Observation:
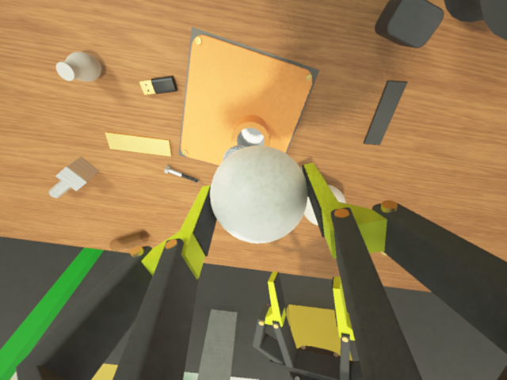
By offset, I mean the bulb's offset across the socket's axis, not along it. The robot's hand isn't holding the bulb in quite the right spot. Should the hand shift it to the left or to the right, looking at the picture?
It should shift it to the right.
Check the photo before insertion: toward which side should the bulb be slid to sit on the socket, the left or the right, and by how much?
The right, 7.6 mm
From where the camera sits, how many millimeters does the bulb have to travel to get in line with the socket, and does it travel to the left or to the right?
7.6 mm, to the right
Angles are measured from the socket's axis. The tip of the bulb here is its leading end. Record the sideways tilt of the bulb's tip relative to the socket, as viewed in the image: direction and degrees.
Left, 15°
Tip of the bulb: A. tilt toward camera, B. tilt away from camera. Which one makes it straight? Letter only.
A
